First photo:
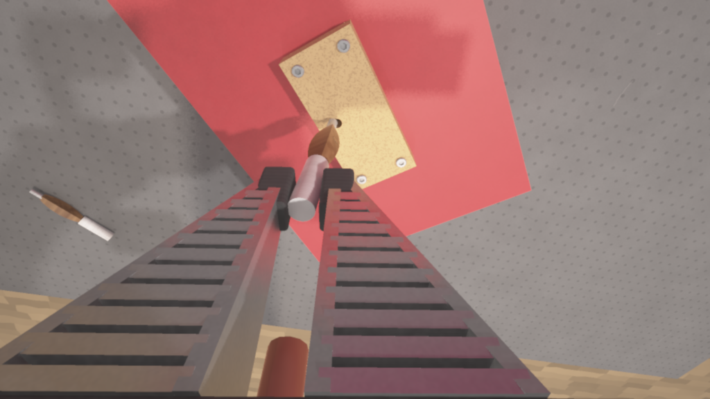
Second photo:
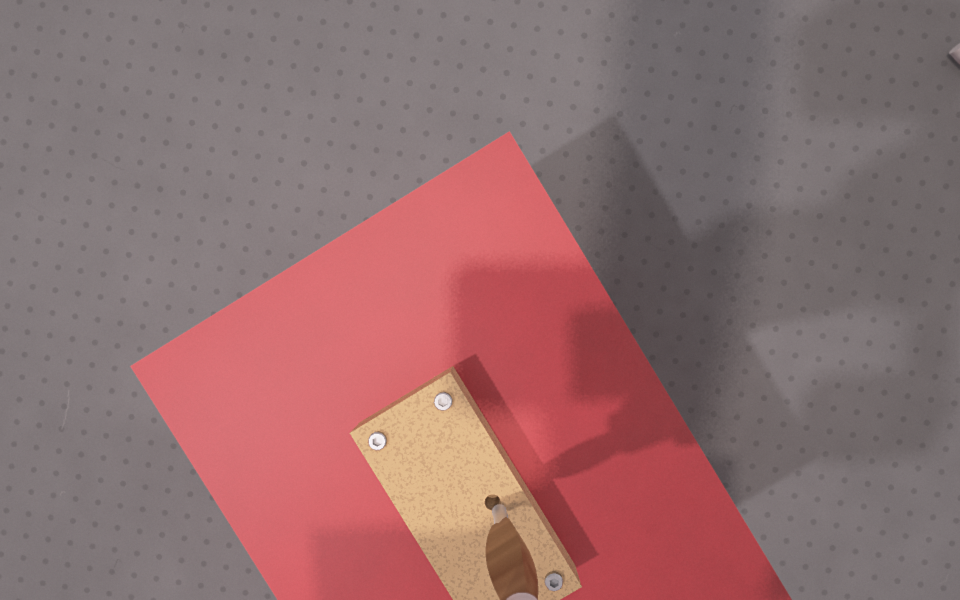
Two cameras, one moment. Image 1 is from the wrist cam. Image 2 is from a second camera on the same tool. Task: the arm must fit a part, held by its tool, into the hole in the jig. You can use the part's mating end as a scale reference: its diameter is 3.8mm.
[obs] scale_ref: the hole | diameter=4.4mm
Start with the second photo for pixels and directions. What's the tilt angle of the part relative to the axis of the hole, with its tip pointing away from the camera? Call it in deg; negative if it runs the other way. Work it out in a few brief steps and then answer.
Tip at (499, 510)
30 mm back along its center line: (514, 581)
If it were straight, that would be at (502, 576)
The difference has a component of 5.8 px further from the camera
At about 4.82 px/mm, that's 5.8 / 4.82 = 1.2 mm
Its tail end leans asin(1.2 / 30) = 2° that way, so its tip points nearer to the camera
So: -2
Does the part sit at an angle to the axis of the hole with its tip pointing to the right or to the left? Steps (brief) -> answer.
Tip at (499, 510)
30 mm back along its center line: (514, 581)
If it were straight, that would be at (502, 576)
The difference has a component of 11.7 px to the right
At about 4.92 px/mm, that's 11.7 / 4.92 = 2.4 mm
Its tail end leans asin(2.4 / 30) = 5° that way, so its tip points to the left
So: Left
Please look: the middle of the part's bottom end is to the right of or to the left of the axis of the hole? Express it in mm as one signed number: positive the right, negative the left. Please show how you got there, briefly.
Tip at (499, 510), hole at (492, 502)
Gap along the axis ≈ 2.3 mm
Pushed straight in, it lands at (499, 507)
Its miss has a component of 6.2 px to the right
Scale that way ≈ 3.76 px/mm
Offset = 6.2 / 3.76 = 1.6 mm
So: 1.6
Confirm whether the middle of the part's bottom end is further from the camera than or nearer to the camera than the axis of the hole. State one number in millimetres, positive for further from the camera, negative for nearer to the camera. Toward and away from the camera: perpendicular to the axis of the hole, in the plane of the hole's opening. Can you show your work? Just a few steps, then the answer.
The second photo: tip at (499, 510), hole at (492, 502)
The first photo: tip at (332, 122), hole at (337, 123)
Let g be the gap along the axis, d the offset away from the second photo's camera, and s the offset to the right in the second photo
s ≈ 1.6 mm
In the second photo it looks 2.1 mm out along the axis: 0.4 g + 0.92 d - 0.01 s = 2.1
In the first photo it looks -0.2 mm out along the axis: 0.4 g - 0.91 d + 0.08 s = -0.2
Solving: g = 2.2 mm, d = 1.3 mm
So: 1.3
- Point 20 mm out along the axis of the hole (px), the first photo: (334, 144)
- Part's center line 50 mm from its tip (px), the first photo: (311, 181)
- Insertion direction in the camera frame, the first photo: [0.00, -0.58, 0.81]
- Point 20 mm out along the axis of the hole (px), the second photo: (493, 540)
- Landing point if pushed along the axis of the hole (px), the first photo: (333, 120)
